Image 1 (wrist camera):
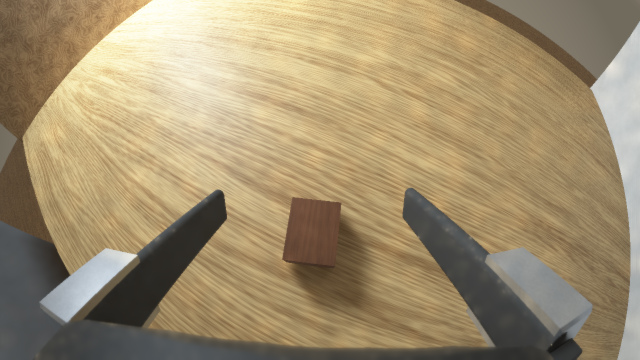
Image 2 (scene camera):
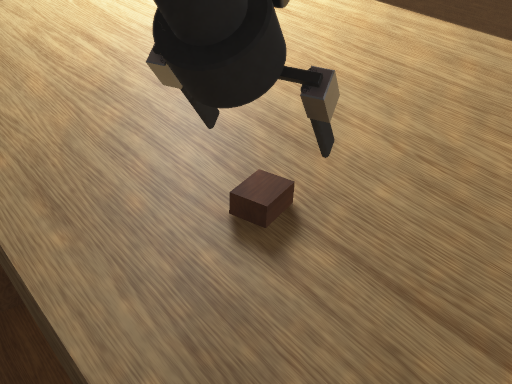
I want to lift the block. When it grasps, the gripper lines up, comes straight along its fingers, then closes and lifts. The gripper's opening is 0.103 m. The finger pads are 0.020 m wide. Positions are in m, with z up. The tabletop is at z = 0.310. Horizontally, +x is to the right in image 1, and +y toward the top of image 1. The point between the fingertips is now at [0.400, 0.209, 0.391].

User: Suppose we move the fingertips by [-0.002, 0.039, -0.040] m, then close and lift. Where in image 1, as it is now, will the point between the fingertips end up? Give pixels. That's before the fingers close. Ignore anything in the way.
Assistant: [313, 175]

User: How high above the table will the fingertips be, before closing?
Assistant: 0.041 m

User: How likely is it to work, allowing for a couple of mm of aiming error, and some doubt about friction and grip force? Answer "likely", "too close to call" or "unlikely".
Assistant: unlikely
